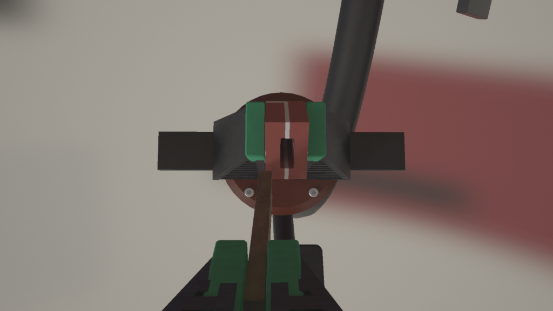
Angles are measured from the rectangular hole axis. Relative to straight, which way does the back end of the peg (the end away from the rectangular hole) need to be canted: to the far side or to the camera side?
Far side
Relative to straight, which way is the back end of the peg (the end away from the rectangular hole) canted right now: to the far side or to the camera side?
Camera side
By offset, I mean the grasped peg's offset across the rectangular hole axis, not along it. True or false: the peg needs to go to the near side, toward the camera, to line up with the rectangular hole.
True
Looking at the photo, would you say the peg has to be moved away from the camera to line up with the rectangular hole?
No
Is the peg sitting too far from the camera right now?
Yes
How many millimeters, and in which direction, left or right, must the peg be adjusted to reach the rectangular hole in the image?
7.2 mm, right
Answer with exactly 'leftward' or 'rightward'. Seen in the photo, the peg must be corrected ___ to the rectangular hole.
rightward
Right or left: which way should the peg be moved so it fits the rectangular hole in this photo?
right
